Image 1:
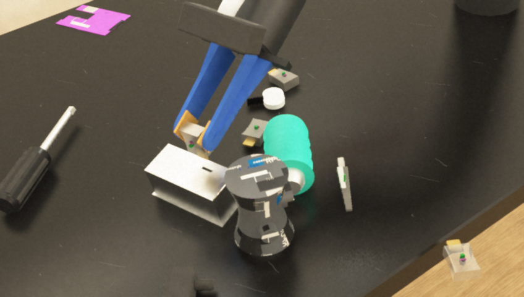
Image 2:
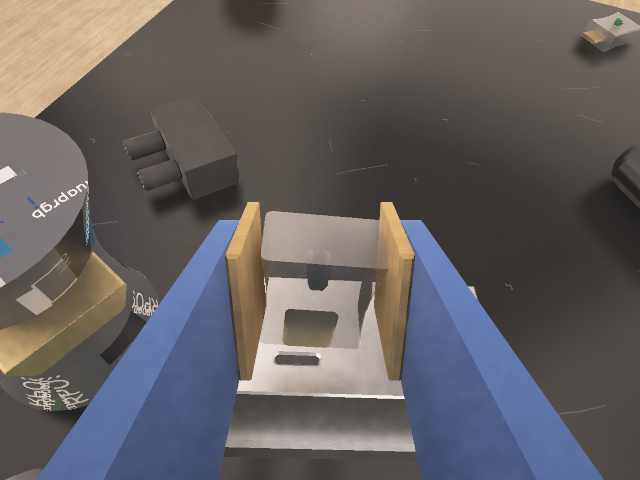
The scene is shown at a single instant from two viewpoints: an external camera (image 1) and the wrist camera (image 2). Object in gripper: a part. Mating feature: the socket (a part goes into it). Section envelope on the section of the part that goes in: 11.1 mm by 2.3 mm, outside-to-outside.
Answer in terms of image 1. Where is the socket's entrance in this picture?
(206, 168)

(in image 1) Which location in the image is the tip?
(203, 157)

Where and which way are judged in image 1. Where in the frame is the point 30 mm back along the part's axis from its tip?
(193, 133)

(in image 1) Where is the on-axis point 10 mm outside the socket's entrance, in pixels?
(204, 161)

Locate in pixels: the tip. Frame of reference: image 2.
(306, 342)

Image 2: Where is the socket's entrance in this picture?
(297, 358)

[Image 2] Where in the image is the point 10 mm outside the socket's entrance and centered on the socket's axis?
(298, 338)

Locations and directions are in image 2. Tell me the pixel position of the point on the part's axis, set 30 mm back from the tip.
(322, 257)

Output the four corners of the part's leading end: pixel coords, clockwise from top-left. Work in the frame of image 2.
(284, 336), (329, 339), (329, 348), (283, 345)

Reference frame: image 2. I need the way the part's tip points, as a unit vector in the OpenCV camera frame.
[-0.12, 0.67, 0.73]

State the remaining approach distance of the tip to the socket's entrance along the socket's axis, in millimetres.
12.1 mm

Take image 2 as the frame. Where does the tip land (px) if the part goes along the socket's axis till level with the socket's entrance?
(303, 366)

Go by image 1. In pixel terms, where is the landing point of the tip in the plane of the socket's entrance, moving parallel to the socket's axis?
(206, 166)

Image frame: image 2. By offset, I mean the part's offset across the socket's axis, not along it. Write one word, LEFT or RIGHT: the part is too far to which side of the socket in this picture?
RIGHT

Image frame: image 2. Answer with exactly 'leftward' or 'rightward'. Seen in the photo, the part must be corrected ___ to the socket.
leftward

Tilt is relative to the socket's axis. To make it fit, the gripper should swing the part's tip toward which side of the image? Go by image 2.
Right

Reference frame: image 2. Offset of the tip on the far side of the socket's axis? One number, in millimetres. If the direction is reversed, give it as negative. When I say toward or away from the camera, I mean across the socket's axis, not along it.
-1.9

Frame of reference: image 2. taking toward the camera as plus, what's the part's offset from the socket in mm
+1.9 mm

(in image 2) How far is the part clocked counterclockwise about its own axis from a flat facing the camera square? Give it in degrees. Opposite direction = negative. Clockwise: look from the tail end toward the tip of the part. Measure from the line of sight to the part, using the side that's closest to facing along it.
9

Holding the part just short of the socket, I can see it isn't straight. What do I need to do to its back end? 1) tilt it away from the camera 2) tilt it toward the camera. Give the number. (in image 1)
2
